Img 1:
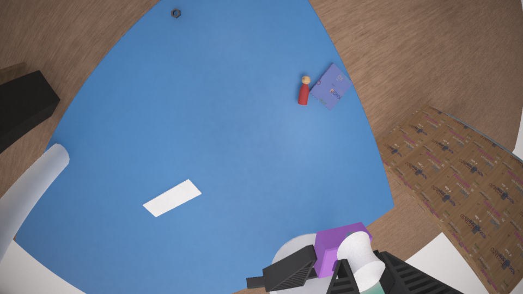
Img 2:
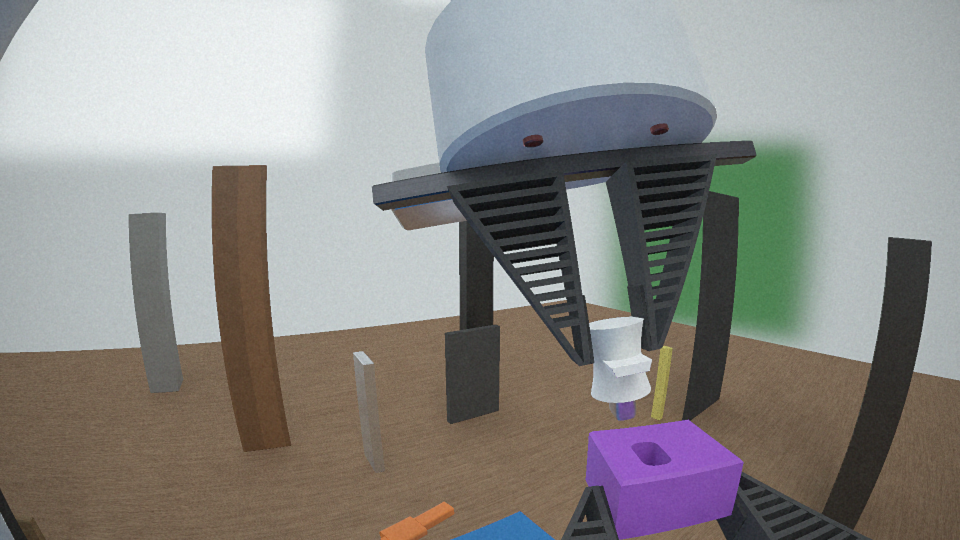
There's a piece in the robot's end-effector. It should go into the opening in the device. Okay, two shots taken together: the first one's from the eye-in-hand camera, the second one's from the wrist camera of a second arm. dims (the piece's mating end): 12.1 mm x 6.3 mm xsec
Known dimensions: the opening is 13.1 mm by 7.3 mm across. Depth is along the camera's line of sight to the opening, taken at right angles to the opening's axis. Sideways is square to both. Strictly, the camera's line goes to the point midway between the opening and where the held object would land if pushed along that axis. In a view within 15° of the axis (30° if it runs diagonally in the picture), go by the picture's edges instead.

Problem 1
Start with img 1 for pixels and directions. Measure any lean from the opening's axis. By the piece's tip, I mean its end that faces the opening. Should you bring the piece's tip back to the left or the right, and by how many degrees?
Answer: The left, 6°
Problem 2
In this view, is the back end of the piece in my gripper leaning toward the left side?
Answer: Yes
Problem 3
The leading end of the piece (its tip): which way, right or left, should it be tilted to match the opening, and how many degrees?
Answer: Left, 6°
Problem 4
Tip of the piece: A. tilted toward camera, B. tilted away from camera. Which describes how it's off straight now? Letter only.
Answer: B
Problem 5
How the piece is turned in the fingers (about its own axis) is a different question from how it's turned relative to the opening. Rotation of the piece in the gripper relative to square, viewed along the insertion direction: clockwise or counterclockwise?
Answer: Clockwise
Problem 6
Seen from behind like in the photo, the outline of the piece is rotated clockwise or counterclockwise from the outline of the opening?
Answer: clockwise
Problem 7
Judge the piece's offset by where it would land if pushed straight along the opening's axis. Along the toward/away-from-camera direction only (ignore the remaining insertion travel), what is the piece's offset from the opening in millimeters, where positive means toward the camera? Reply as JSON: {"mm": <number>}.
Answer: {"mm": 21.3}
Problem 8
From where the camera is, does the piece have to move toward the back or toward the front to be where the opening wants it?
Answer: back
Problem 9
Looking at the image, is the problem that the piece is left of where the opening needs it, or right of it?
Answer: It's right of it.
